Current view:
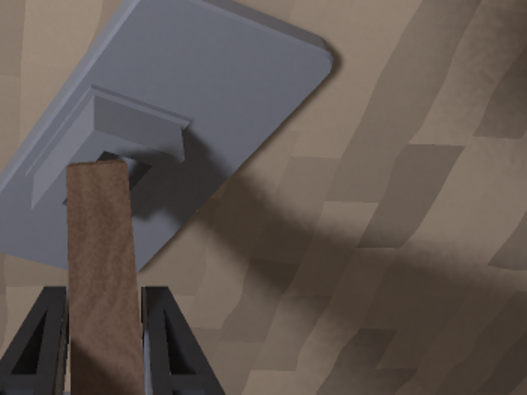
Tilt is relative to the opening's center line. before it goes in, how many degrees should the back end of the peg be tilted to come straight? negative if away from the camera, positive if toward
+15°

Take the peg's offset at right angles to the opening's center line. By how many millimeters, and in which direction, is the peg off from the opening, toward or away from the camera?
19.3 mm toward the camera

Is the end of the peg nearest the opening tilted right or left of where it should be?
left

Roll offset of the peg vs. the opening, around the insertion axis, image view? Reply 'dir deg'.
ccw 28

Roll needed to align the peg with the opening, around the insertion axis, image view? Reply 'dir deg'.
cw 28

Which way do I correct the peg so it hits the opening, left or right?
right
